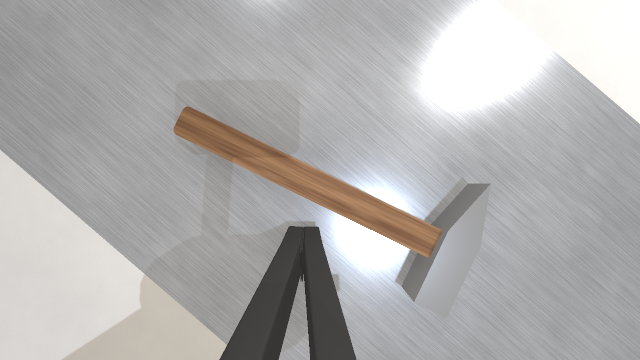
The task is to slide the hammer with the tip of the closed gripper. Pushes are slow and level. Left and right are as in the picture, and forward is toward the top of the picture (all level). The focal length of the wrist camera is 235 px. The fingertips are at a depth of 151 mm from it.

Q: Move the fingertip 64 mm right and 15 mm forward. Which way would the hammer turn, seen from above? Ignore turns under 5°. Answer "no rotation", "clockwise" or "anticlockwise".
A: clockwise

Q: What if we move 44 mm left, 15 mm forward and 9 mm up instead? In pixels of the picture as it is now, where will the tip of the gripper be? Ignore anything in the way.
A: (229, 221)

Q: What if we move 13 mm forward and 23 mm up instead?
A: (301, 228)

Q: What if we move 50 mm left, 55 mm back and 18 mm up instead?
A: (213, 347)

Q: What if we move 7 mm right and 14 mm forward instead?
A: (315, 220)

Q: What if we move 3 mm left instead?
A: (299, 242)
